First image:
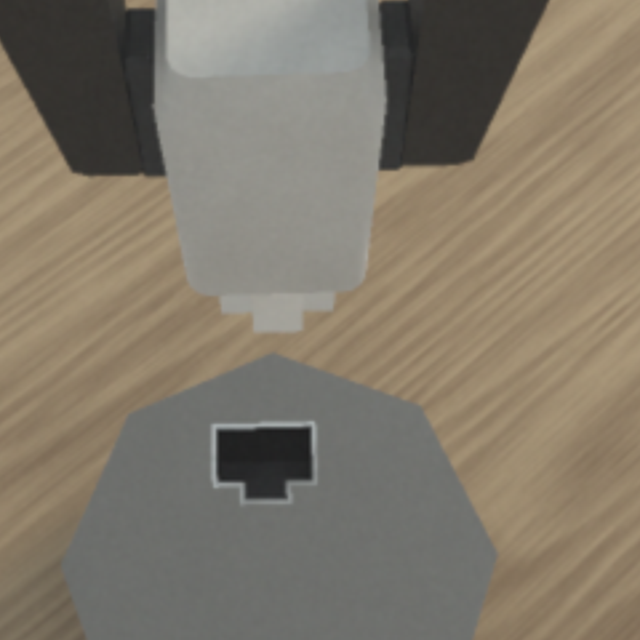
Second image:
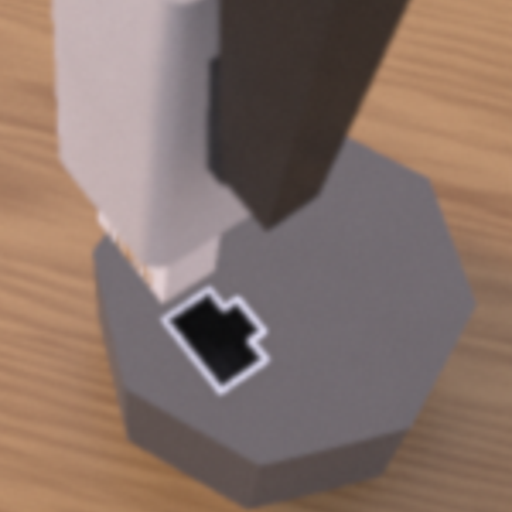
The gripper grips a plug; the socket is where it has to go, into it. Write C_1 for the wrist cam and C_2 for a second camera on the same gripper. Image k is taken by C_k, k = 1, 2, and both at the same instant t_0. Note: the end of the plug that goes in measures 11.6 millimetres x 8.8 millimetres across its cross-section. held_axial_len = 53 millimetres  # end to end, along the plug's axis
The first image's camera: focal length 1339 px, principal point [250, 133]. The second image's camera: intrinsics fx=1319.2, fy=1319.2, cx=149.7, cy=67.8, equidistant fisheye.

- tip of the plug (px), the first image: [276, 282]
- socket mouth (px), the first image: [264, 454]
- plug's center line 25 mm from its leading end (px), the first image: [272, 178]
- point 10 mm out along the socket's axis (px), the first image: [262, 429]
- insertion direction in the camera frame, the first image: [0.03, 0.50, 0.86]
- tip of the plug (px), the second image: [156, 247]
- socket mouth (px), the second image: [214, 339]
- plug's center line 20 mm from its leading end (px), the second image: [164, 150]
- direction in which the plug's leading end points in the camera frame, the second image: [-0.03, 0.57, 0.82]
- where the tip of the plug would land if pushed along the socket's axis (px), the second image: [154, 360]
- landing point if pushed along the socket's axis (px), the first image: [280, 391]
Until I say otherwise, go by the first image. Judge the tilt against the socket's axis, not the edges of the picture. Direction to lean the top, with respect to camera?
Away from the camera.
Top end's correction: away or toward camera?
away
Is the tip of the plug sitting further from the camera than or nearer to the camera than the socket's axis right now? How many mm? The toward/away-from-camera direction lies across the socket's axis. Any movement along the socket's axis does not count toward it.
8 mm further
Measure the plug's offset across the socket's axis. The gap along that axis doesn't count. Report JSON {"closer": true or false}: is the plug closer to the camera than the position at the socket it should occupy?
{"closer": false}
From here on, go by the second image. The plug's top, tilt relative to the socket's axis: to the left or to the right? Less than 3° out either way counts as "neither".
neither
